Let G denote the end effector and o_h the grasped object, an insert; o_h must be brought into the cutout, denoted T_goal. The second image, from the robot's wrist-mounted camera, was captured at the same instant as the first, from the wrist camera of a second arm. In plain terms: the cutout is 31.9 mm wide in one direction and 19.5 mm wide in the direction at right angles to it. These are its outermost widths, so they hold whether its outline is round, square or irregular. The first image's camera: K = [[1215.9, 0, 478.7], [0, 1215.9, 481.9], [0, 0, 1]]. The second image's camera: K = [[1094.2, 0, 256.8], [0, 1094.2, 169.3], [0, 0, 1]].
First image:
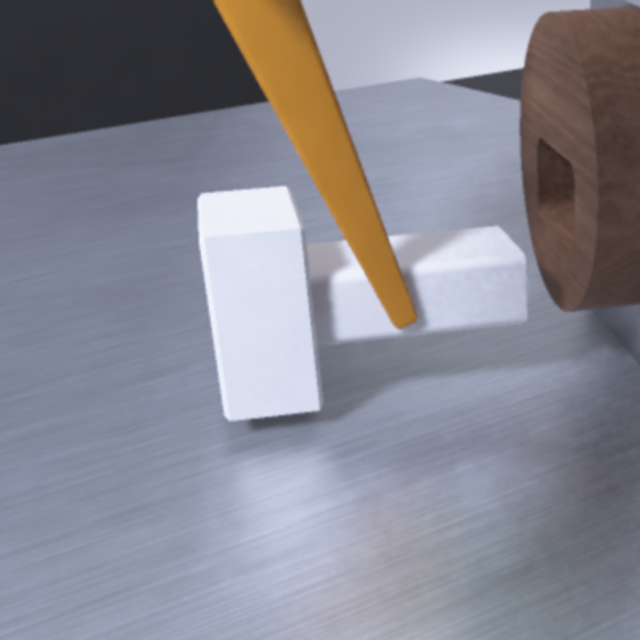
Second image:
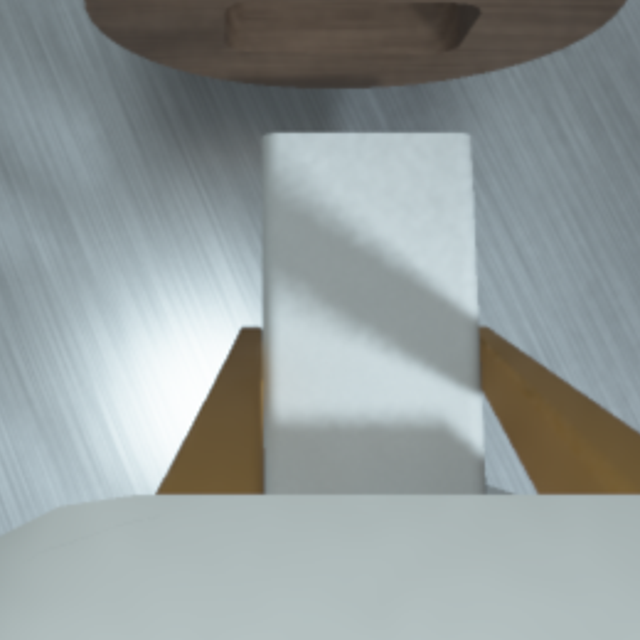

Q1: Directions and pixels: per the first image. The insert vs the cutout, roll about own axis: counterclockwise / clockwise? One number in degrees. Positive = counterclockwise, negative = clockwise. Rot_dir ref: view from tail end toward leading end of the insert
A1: 2
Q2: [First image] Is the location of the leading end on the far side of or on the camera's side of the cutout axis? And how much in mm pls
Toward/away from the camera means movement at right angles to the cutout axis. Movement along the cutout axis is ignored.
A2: 1.4 mm to the far side
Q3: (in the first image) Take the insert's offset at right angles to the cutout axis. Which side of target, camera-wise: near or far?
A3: Far.
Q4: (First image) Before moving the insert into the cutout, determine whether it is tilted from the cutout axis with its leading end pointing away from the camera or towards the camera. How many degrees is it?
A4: 0 degrees
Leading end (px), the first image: (511, 273)
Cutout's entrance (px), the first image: (555, 192)
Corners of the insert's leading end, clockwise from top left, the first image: (496, 223), (525, 255), (527, 325), (498, 289)
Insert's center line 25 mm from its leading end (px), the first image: (405, 284)
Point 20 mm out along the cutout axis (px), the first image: (470, 199)
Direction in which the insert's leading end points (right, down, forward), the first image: [0.98, -0.13, 0.17]
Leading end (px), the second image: (362, 147)
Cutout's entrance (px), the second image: (348, 28)
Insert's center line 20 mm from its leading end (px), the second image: (365, 286)
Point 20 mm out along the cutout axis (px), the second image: (350, 179)
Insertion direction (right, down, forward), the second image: [0.00, -0.98, 0.21]
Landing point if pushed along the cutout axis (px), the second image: (360, 68)
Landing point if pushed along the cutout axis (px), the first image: (559, 268)
